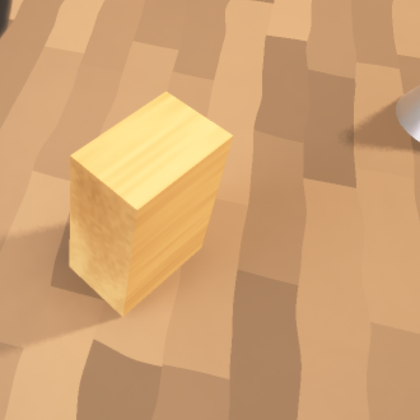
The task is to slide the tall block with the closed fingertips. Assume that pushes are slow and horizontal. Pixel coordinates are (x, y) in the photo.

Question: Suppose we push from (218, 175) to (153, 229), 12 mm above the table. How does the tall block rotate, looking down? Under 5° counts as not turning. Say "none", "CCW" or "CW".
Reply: none
